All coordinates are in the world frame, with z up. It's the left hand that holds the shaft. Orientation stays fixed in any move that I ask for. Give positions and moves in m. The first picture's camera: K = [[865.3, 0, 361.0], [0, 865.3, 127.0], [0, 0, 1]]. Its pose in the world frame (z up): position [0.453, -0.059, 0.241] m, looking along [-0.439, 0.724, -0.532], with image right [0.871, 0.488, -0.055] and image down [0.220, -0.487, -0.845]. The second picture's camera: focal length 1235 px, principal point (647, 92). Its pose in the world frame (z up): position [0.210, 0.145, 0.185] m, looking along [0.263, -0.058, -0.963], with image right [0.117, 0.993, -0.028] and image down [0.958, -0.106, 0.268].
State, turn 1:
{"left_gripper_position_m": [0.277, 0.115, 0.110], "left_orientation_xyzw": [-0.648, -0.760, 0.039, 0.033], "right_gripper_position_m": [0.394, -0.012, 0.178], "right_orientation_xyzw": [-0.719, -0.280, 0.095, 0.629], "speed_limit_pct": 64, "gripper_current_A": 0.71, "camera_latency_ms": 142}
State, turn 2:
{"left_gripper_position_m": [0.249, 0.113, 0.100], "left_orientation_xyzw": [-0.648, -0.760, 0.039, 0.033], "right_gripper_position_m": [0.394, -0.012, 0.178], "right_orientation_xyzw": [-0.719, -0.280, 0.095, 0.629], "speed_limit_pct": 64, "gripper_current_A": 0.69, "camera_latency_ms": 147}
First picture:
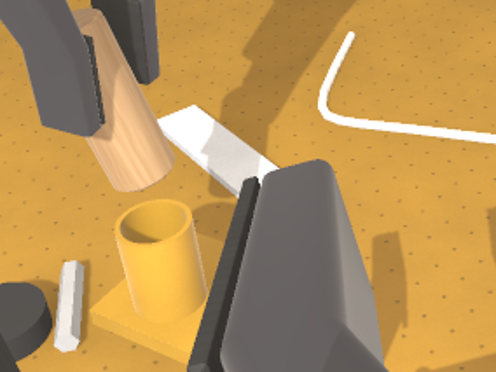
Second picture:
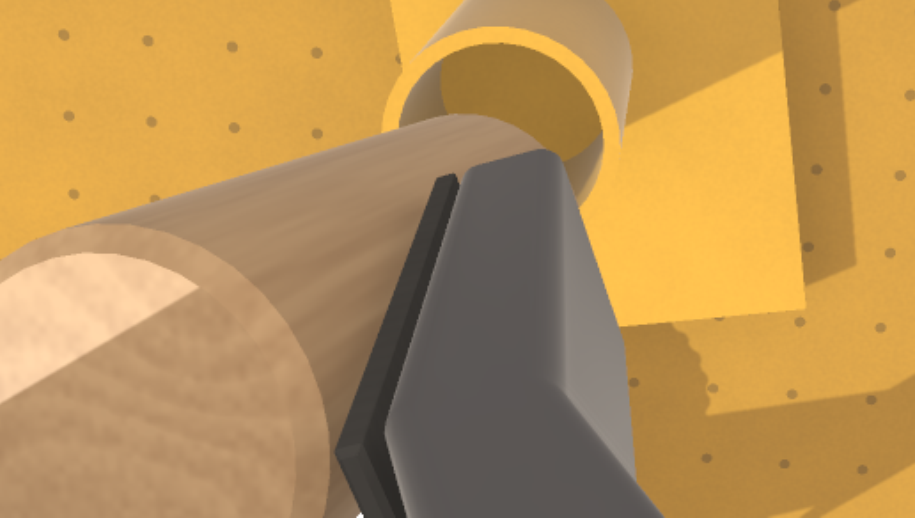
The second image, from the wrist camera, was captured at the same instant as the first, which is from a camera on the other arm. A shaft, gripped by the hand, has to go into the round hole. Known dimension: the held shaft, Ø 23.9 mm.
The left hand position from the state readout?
[0.249, 0.113, 0.100]
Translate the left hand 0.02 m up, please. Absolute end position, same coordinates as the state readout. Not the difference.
[0.249, 0.113, 0.120]
